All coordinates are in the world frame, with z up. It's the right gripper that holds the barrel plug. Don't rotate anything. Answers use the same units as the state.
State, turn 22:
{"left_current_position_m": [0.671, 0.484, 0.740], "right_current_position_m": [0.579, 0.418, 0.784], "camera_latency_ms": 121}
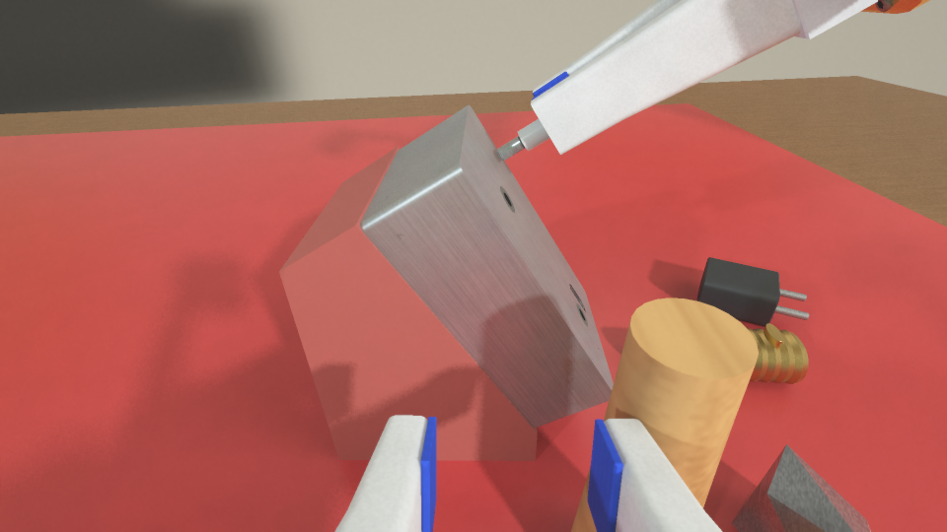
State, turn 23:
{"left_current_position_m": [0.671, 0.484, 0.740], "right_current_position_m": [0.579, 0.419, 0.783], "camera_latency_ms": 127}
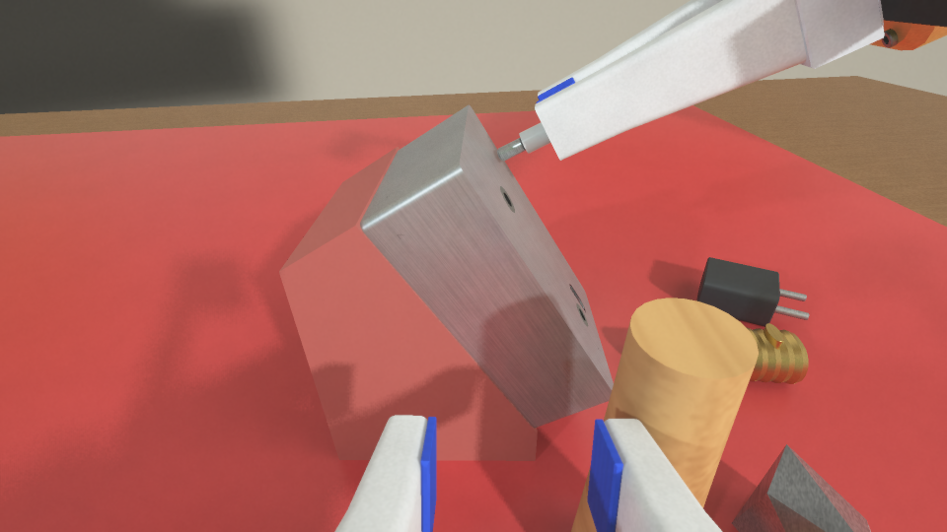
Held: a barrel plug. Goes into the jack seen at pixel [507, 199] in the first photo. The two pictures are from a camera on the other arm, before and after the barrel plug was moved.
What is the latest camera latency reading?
127 ms
